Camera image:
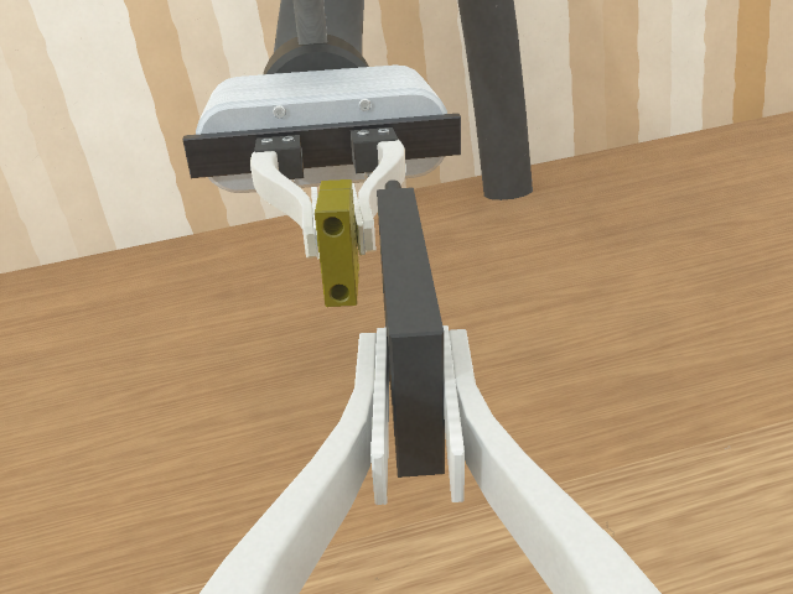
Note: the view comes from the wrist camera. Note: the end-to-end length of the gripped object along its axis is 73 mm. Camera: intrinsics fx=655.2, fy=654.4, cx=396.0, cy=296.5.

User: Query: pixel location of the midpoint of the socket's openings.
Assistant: [336, 261]
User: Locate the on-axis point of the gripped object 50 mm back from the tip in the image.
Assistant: [408, 332]
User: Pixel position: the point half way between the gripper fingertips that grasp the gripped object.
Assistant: [413, 347]
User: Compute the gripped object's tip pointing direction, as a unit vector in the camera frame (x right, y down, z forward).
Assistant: [-0.06, -0.52, 0.85]
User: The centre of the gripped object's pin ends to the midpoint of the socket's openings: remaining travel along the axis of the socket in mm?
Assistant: 2.6 mm
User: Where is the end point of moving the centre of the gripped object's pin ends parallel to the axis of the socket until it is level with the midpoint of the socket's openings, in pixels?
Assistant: [394, 219]
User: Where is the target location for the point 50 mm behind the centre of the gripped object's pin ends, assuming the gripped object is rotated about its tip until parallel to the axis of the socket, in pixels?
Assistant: [400, 328]
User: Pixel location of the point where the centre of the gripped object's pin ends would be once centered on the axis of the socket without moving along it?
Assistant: [336, 265]
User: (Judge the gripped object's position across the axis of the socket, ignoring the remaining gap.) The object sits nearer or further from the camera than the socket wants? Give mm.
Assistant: Nearer, 12.9 mm.
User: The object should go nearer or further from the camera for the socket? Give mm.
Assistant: Further, 12.9 mm.
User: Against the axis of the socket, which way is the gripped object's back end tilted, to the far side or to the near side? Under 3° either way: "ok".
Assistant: ok
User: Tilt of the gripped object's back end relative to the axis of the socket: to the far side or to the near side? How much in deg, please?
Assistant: far side, 1°
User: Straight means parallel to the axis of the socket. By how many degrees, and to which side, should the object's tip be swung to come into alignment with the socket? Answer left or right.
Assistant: 2 degrees, right
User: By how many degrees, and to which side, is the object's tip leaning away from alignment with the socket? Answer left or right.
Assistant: 2 degrees, left
